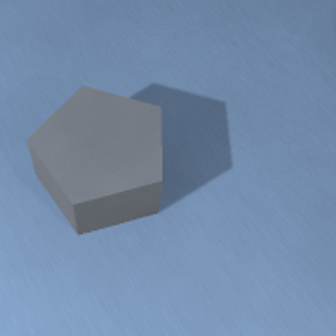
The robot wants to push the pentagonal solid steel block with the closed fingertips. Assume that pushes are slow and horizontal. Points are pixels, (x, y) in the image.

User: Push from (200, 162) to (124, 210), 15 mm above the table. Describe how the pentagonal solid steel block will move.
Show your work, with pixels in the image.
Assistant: In the image, it goes mostly left.
The center of mass is at (102, 159).
The push's line passes below the center of mass.
Pushing left, below the center of mass, turns it clockwise.
Answer: It slides, and turns clockwise by about 35° (seen from above).
